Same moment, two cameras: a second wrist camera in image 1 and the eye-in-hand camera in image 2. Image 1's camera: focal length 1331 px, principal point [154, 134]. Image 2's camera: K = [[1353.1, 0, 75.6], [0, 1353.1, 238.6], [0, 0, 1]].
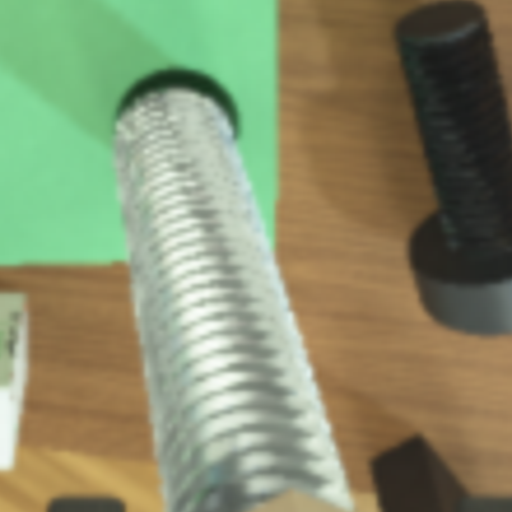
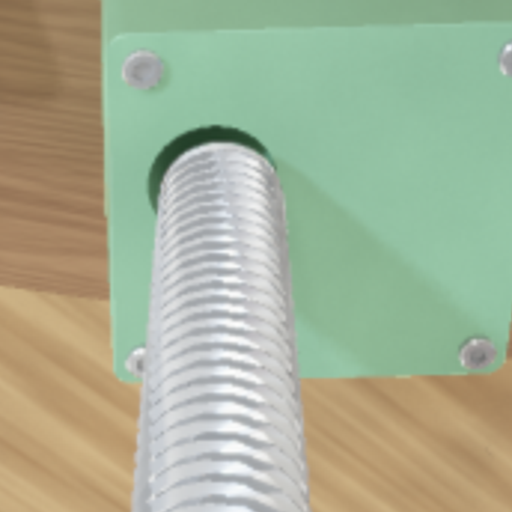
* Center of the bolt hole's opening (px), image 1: [176, 125]
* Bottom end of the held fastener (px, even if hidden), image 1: [171, 141]
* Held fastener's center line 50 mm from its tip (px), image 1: [211, 310]
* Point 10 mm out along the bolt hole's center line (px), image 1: [177, 152]
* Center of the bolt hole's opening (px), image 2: [212, 184]
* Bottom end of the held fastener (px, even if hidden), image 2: [221, 195]
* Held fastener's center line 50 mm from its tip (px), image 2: [220, 378]
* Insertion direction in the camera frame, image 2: [0.00, -0.50, 0.86]
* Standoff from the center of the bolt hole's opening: 4.8 mm
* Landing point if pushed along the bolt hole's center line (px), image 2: [218, 181]
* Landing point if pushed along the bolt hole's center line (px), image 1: [171, 128]
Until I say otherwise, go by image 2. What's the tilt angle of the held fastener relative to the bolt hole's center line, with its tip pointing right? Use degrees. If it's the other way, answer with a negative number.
+5.2
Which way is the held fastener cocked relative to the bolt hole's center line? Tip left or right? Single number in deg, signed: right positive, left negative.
+5.2
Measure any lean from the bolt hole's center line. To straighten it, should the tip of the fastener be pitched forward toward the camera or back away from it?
The tip should be pitched forward toward the camera.
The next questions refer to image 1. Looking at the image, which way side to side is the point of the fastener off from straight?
Left
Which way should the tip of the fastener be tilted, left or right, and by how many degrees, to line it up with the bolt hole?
Right, 5.5 degrees
